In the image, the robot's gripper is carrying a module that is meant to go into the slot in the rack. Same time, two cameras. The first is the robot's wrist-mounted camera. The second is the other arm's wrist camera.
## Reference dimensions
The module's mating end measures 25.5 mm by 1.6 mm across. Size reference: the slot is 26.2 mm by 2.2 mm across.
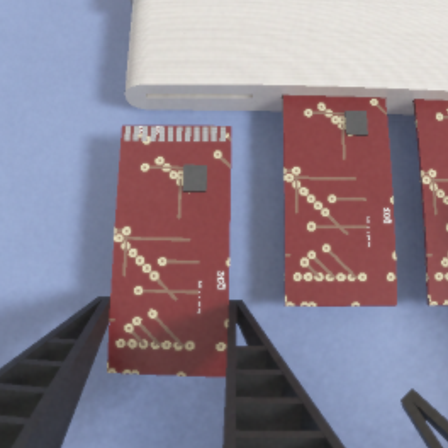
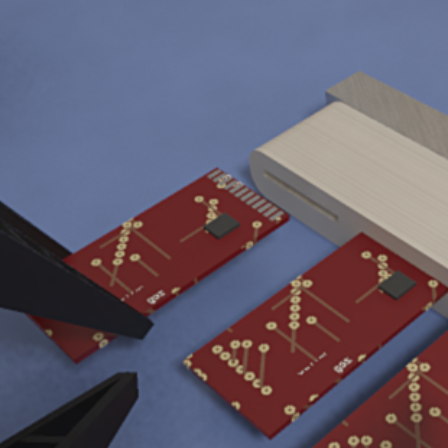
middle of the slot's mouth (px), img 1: (199, 95)
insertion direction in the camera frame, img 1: [0.03, -0.96, 0.28]
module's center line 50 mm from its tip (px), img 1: (167, 346)
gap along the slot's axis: 10 mm
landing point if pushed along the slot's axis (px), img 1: (178, 88)
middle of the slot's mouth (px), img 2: (299, 195)
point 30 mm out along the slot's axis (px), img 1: (195, 215)
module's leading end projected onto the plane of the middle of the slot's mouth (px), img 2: (284, 172)
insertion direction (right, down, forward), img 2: [0.70, -0.50, 0.51]
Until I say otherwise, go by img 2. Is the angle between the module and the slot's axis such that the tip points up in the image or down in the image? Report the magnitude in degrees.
0 deg
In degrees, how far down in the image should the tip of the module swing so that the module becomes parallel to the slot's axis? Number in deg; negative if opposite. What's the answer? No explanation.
0
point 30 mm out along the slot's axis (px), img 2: (200, 260)
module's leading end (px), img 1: (176, 126)
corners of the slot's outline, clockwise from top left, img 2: (262, 168), (338, 216), (338, 223), (263, 175)
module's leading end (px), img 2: (253, 192)
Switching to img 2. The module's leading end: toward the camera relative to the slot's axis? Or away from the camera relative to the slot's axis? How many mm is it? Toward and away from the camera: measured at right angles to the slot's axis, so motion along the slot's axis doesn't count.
0 mm
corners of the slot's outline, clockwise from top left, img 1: (145, 93), (253, 94), (252, 98), (146, 97)
